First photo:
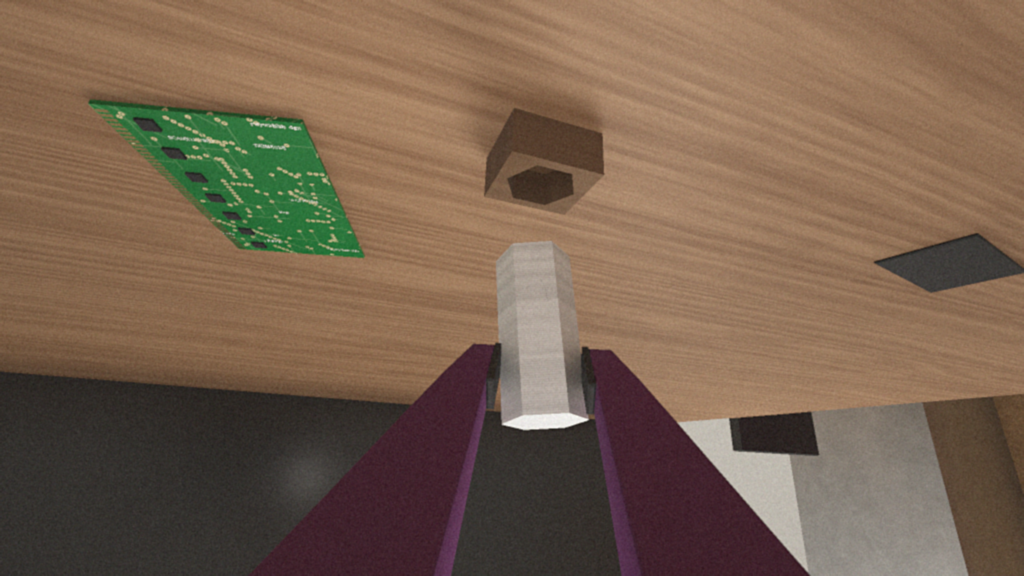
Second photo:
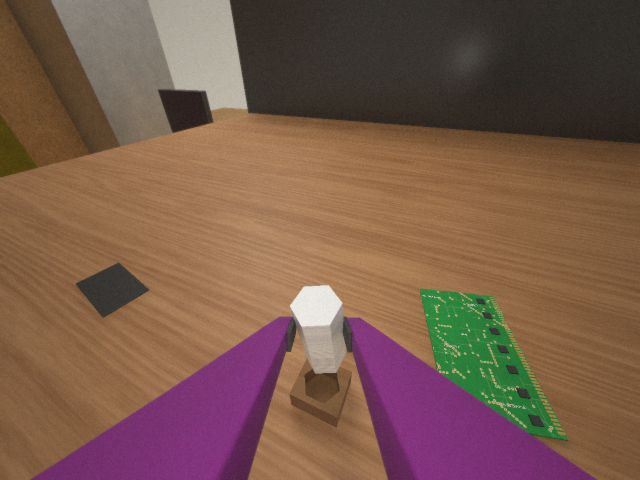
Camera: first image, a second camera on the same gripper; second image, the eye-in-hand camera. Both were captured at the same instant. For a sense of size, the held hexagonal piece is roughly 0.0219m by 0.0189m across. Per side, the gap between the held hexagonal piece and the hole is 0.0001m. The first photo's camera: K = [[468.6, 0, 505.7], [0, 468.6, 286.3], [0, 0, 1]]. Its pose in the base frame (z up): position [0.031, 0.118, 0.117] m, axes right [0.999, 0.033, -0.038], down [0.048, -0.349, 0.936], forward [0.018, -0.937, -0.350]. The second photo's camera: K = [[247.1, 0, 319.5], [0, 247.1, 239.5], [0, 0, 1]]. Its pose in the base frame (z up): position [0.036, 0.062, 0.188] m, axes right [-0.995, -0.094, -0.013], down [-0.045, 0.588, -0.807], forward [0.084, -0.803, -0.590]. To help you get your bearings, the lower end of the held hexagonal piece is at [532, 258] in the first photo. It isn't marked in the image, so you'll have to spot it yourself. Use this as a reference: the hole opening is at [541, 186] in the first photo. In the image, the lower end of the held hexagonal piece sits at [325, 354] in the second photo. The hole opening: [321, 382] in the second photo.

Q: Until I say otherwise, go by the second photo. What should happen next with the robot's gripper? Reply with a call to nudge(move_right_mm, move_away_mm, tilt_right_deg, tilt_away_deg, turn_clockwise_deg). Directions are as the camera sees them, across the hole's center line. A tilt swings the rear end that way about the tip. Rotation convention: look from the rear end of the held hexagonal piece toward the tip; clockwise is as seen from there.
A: nudge(-2.2, -4.6, 5, 6, 23)
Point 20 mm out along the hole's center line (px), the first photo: [540, 246]
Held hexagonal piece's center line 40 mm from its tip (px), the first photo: [542, 393]
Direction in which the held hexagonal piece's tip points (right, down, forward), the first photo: [-0.04, -0.89, 0.45]
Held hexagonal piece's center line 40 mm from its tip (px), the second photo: [317, 314]
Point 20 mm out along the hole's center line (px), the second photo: [321, 364]
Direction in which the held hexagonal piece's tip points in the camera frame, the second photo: [0.10, 0.74, 0.66]
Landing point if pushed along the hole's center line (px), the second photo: [325, 374]
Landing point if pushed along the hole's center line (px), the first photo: [533, 194]
